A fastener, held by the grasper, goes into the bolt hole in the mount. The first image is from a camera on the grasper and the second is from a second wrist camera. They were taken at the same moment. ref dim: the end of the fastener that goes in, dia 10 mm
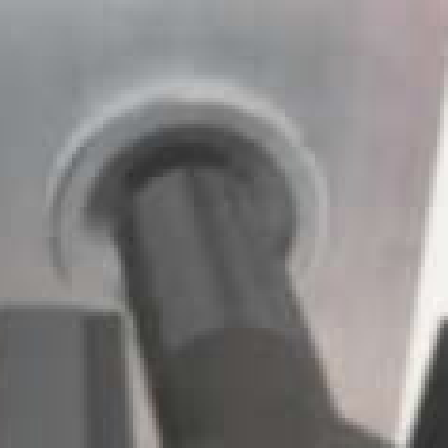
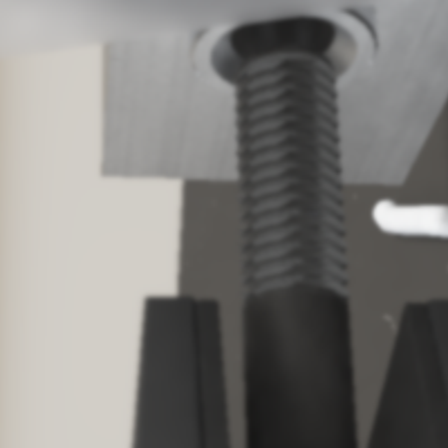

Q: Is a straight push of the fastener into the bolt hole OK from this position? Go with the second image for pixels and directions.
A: Yes. It's lined up and straight, so slide it straight in.
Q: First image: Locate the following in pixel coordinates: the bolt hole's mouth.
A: [189, 226]
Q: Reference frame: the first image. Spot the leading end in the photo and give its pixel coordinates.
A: [191, 234]
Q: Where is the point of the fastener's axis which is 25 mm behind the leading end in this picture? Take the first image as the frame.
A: [240, 405]
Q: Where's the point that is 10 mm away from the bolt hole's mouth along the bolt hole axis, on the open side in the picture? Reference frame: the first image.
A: [206, 286]
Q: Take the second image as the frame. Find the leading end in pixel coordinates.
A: [284, 72]
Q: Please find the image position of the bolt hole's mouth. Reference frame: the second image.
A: [283, 55]
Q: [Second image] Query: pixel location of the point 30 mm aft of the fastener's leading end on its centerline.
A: [297, 364]
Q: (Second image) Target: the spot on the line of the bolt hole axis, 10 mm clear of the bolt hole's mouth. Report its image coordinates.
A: [287, 146]
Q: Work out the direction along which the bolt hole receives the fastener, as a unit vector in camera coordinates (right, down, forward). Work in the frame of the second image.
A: [0.00, -0.94, 0.35]
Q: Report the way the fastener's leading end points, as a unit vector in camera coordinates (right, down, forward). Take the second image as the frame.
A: [0.00, -0.94, 0.35]
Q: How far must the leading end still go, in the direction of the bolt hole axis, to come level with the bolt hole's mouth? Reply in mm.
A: 1.8 mm
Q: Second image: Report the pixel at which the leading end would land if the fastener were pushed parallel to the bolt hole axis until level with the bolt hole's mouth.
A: [283, 56]
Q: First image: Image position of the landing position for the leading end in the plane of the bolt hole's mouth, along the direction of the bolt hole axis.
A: [188, 224]
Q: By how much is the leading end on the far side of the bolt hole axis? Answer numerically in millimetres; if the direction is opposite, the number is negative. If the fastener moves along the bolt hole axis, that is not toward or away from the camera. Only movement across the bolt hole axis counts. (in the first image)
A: -0.1
